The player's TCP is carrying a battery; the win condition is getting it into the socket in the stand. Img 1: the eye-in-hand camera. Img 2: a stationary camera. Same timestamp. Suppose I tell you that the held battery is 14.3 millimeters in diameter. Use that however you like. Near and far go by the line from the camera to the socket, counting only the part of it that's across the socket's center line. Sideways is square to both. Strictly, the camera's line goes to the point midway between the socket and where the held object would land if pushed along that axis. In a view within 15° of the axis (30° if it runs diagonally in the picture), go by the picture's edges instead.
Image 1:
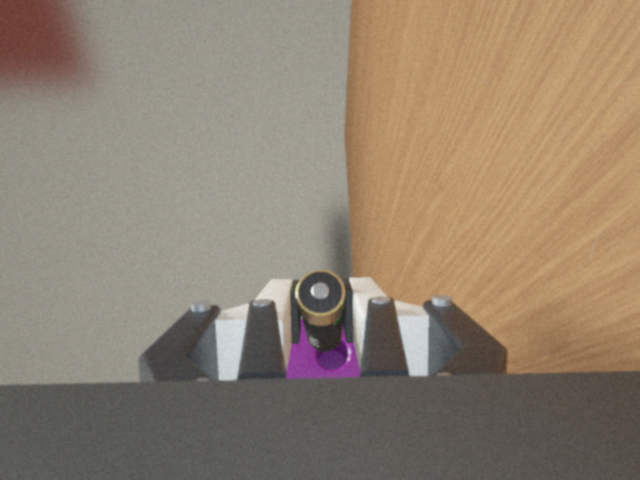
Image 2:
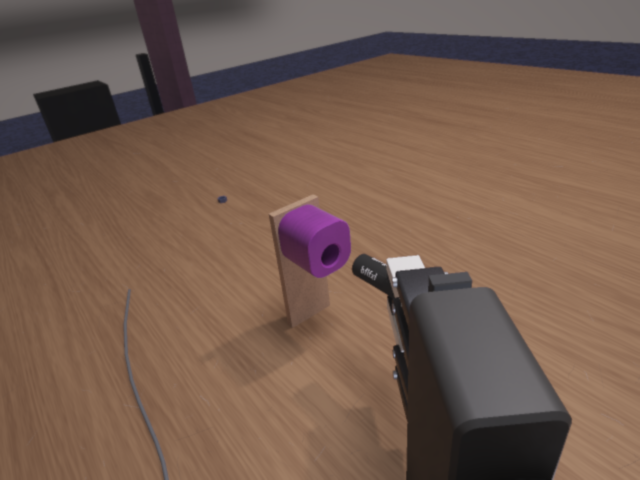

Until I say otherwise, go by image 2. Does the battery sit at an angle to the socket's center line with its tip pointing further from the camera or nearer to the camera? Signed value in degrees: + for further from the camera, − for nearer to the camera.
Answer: 1
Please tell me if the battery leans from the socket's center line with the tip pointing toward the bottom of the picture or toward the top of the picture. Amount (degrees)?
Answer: 0°
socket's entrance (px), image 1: (332, 352)
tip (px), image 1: (324, 334)
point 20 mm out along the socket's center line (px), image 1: (332, 342)
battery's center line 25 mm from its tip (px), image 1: (322, 316)
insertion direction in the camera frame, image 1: [0.02, 0.47, 0.88]
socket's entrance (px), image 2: (331, 255)
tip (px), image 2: (360, 264)
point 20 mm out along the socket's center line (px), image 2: (352, 268)
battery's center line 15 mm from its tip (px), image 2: (378, 274)
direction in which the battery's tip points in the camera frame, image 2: [-0.61, -0.36, 0.71]
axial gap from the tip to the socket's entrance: 0.0239 m
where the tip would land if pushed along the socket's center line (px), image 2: (333, 249)
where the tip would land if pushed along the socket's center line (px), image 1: (324, 347)
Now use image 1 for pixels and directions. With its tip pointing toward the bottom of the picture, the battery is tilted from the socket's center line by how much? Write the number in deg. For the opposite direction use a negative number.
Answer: 0
